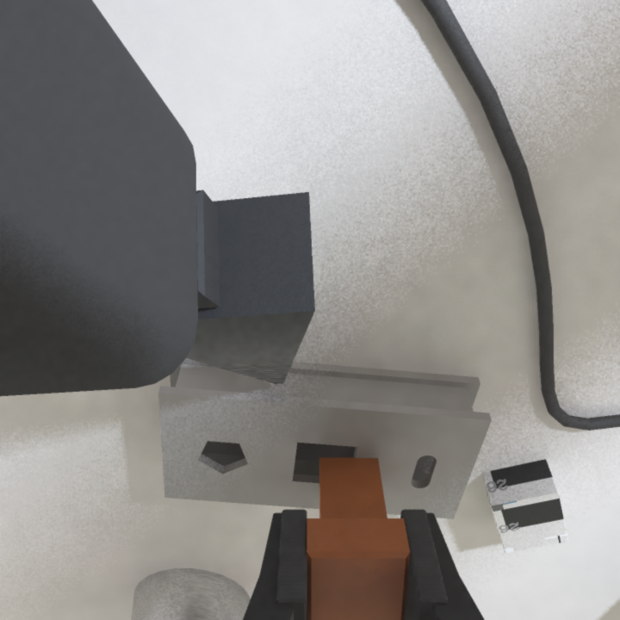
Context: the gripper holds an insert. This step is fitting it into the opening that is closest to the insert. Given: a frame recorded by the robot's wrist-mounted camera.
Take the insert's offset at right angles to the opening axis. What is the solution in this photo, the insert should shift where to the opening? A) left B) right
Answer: A

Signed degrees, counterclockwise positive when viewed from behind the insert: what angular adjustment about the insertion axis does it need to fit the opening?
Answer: -6

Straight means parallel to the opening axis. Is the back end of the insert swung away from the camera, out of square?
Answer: No

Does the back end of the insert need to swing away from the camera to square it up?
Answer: Yes

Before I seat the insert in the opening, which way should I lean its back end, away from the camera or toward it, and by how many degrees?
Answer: Away from the camera, by 12 degrees.

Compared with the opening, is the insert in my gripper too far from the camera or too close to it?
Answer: It's too far from the camera.

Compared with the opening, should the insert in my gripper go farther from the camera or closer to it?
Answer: It should go closer to the camera.

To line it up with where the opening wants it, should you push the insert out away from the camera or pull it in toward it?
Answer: Pull in
